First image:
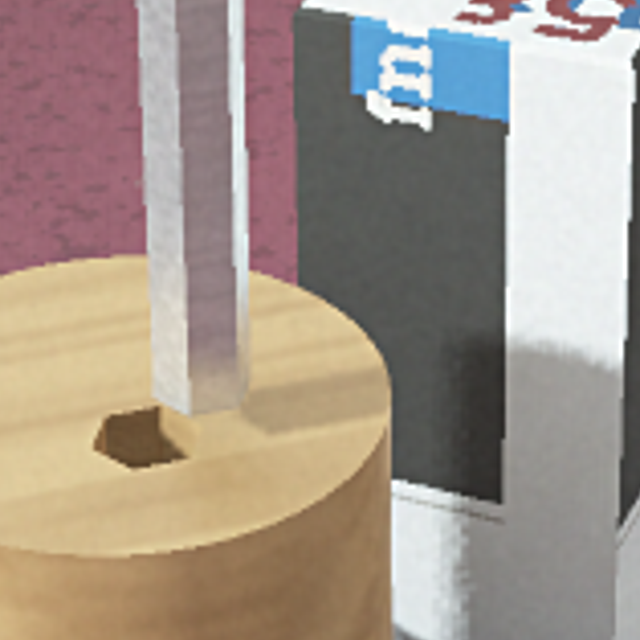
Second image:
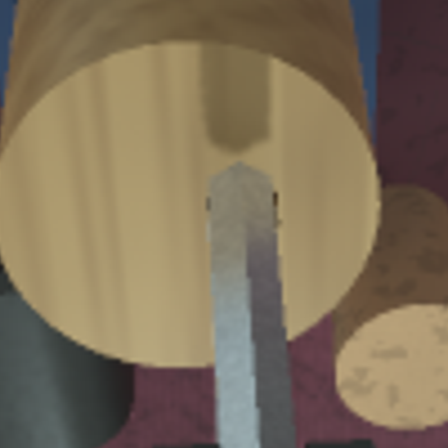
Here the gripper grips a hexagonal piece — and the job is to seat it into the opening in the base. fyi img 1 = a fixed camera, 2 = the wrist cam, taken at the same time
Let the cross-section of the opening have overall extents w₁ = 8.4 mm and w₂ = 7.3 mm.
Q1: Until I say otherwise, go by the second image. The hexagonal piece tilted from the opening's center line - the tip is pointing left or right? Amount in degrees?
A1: 0.4 degrees left
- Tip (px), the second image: [239, 193]
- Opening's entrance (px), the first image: [147, 437]
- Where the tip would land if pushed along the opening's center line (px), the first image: [203, 423]
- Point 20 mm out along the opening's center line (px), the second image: [250, 338]
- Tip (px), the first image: [202, 389]
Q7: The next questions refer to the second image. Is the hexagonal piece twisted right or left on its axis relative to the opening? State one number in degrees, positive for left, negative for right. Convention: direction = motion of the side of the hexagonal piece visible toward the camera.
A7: -1.9
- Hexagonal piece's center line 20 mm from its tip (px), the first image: [194, 143]
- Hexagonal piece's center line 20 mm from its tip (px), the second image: [248, 320]
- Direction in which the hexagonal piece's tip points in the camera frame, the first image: [0.06, 0.87, 0.48]
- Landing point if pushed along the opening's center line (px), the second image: [238, 176]
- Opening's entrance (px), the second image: [243, 212]
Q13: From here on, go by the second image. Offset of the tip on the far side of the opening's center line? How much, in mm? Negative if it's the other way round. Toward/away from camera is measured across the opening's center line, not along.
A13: -4.4
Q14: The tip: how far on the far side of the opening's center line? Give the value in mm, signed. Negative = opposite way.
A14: -4.4
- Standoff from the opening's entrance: 2.9 mm
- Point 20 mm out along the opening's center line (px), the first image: [134, 193]
